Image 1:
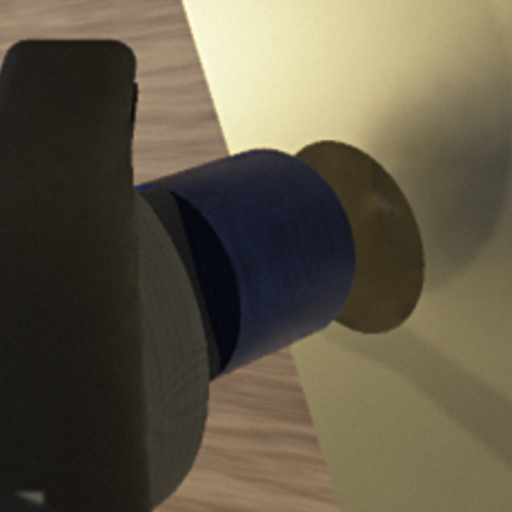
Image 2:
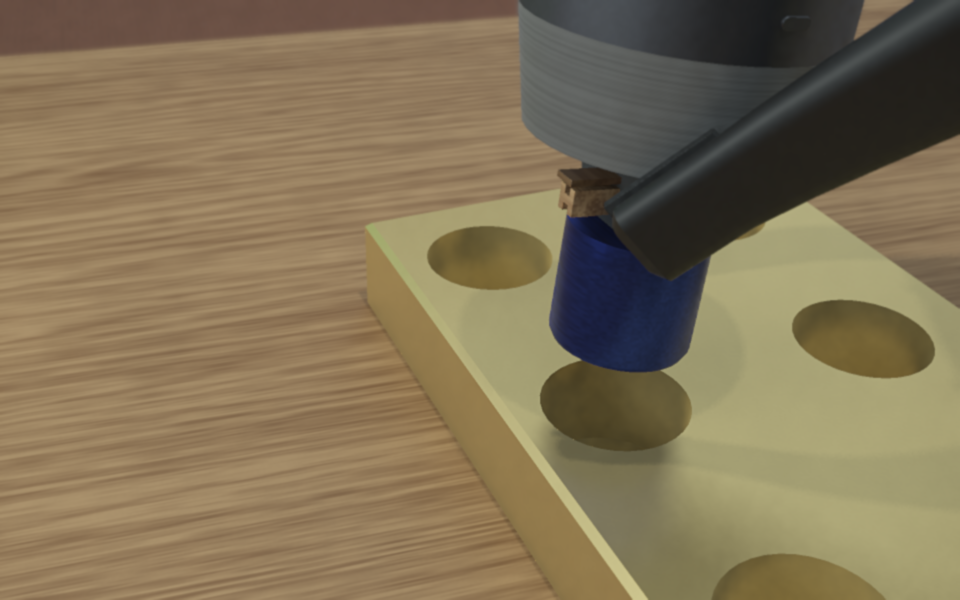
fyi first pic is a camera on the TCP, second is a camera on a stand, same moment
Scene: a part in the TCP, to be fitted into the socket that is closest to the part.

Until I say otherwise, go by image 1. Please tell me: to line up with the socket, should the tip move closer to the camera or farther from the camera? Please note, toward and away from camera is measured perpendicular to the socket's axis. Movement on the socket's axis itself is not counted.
Farther

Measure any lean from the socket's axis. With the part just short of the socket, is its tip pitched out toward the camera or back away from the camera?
Back away from the camera

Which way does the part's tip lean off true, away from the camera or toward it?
Away

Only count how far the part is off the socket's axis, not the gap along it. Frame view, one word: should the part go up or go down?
down
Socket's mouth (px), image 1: (347, 238)
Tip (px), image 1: (282, 240)
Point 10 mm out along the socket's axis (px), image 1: (300, 258)
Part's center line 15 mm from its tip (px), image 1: (213, 267)
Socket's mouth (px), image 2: (615, 401)
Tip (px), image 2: (617, 336)
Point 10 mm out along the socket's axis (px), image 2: (620, 362)
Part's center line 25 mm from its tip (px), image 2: (640, 223)
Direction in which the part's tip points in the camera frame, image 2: [-0.12, 0.88, 0.46]
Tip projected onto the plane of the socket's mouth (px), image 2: (612, 390)
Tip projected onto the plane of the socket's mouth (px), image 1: (345, 213)

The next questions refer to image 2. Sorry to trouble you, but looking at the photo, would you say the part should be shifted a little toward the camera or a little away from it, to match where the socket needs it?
toward

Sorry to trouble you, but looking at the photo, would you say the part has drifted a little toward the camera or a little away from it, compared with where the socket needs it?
away
